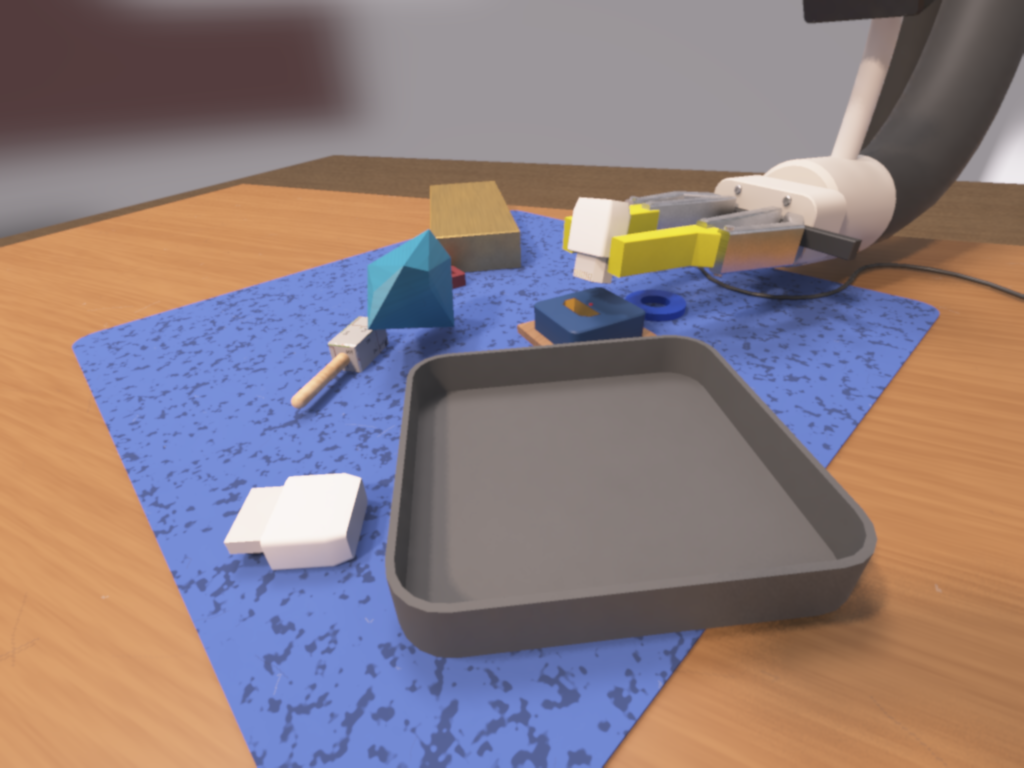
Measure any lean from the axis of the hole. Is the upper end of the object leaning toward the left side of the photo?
No
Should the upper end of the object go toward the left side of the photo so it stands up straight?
Yes
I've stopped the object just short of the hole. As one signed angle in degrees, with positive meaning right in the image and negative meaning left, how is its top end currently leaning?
7°
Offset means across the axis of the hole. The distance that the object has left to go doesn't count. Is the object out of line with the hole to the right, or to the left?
right
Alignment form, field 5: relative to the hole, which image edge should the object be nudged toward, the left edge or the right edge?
Left edge
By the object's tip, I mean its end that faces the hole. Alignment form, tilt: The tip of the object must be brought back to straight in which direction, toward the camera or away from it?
The tip must be brought back 15° away from the camera.
